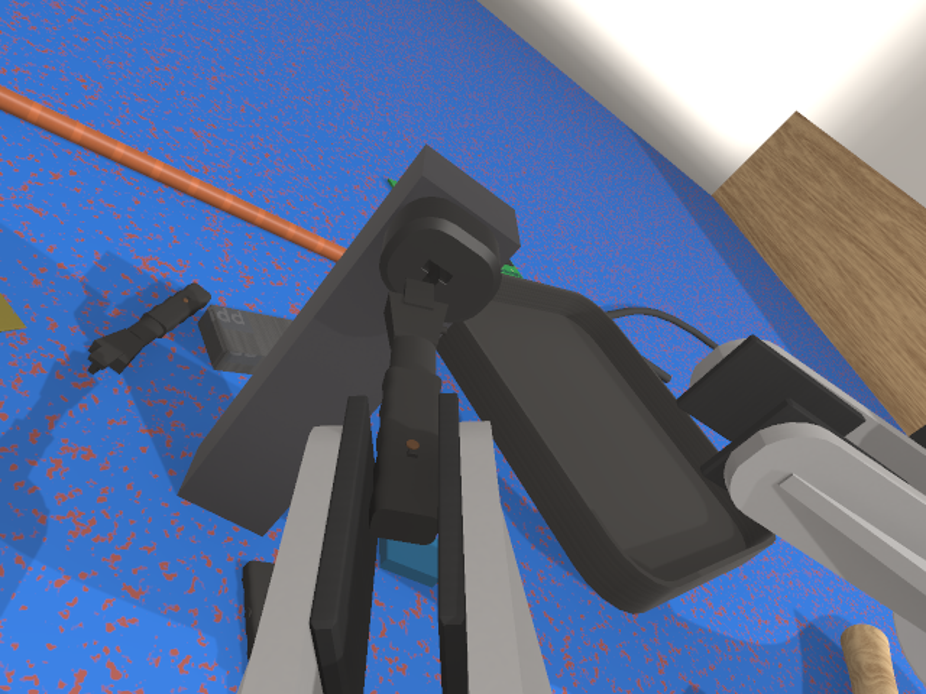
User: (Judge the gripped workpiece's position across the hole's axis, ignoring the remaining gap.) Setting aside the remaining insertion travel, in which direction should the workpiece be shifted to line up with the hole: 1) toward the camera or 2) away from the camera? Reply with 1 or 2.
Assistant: 2
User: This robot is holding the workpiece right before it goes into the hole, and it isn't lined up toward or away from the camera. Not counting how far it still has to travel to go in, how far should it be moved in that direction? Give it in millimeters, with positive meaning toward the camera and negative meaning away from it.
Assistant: -1.7 mm
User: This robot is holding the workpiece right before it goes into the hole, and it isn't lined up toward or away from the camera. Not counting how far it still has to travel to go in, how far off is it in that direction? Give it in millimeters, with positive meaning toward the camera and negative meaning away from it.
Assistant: +1.7 mm
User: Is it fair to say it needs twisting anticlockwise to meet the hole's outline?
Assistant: No
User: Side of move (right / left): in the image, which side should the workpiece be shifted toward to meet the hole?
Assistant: Right
